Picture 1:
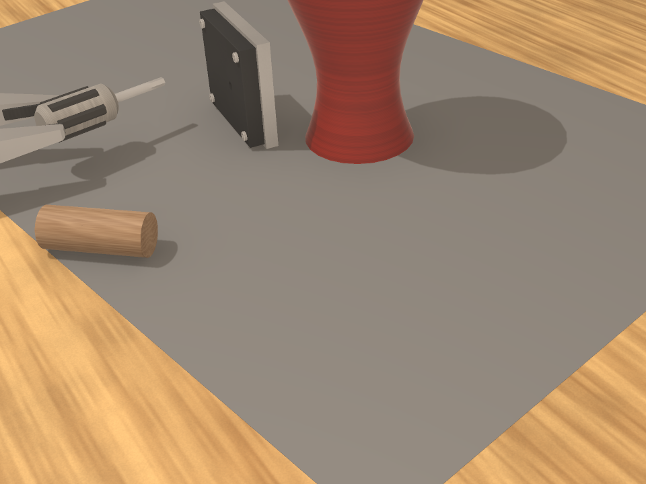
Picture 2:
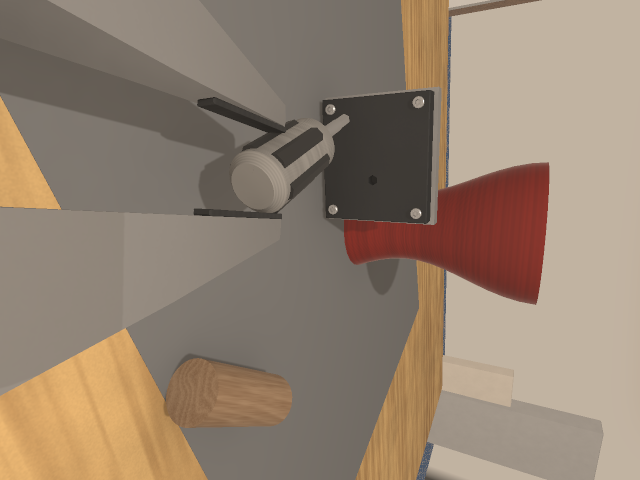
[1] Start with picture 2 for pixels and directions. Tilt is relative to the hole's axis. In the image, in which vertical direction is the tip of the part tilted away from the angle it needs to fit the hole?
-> Up

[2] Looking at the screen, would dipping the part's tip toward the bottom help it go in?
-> Yes

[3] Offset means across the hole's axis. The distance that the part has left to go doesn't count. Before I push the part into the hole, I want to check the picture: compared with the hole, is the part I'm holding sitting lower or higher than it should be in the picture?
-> higher
